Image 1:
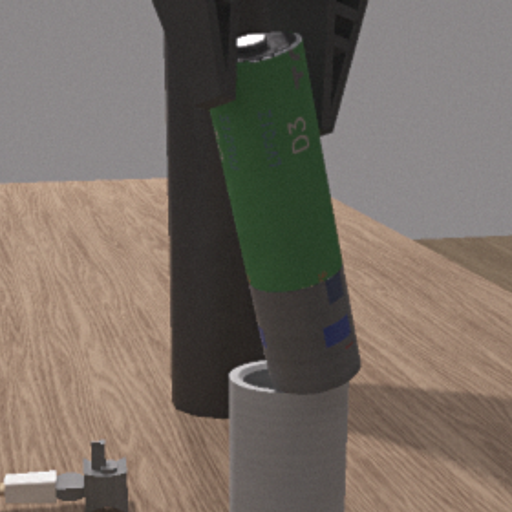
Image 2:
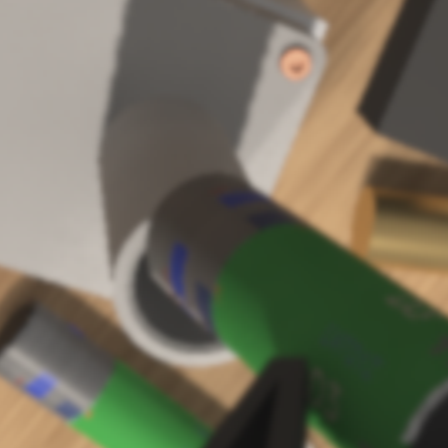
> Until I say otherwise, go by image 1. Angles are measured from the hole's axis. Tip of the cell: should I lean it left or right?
Left.

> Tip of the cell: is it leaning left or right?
Right.

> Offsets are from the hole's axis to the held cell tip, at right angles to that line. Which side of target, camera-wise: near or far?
Near.

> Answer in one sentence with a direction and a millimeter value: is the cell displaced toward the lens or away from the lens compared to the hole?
It is displaced 5.9 mm toward the lens.

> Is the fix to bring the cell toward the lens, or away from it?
Away from the lens, 5.9 mm.

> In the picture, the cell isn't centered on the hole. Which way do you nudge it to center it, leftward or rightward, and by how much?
Leftward, 5.4 mm

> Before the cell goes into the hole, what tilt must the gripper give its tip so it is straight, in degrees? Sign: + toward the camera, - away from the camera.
+12°

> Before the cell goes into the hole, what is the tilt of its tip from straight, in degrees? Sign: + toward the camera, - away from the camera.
-12°

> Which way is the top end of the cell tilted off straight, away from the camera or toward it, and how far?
Toward the camera, 12 degrees
